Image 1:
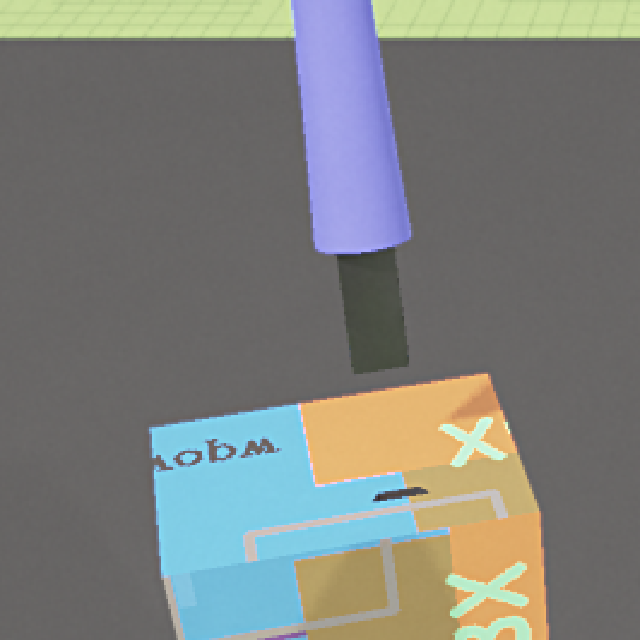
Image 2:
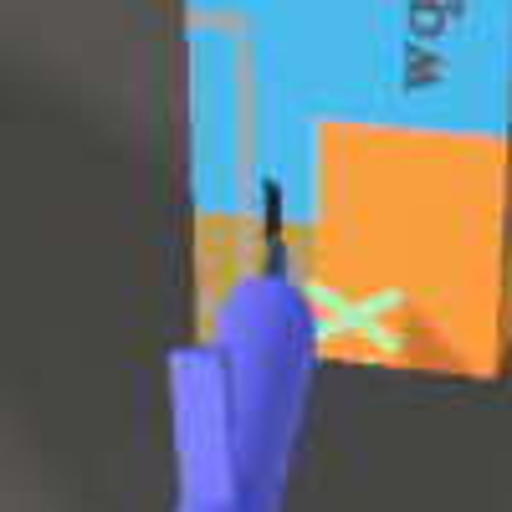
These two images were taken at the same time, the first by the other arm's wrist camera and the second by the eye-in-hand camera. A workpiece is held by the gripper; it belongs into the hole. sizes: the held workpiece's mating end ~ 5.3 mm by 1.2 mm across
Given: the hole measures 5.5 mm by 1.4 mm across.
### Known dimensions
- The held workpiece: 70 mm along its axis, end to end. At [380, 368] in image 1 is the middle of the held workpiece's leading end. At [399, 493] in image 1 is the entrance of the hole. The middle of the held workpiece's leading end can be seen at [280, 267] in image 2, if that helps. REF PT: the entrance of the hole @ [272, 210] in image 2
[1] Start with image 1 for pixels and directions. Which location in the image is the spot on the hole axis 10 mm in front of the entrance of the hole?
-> [388, 404]

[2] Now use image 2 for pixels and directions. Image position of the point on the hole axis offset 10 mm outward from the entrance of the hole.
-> [234, 254]

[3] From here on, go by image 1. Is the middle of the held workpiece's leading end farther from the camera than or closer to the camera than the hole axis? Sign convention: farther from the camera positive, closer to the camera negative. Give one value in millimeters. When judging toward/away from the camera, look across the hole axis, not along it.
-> 4.0

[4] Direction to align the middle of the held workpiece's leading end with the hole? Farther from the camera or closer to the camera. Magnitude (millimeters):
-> 4.0 mm closer

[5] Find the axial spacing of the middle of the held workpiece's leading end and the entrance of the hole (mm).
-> 11.4

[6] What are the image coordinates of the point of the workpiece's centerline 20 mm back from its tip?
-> [351, 149]

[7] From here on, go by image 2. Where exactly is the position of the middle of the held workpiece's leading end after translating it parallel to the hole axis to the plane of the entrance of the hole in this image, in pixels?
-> [321, 216]

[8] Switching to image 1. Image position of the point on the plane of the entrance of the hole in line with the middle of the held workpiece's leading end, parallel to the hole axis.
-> [393, 470]

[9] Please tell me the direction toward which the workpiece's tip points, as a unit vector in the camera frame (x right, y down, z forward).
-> [0.09, 0.88, 0.47]

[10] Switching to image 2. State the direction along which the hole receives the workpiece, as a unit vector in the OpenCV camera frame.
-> [0.22, -0.51, 0.83]

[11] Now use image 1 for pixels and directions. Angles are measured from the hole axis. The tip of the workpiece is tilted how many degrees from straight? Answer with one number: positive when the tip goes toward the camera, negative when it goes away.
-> +11°

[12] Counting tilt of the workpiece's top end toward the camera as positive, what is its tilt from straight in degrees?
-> -11°

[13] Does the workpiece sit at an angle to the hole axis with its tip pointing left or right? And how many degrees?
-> 0°

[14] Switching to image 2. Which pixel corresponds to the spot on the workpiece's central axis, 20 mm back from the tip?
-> [255, 385]
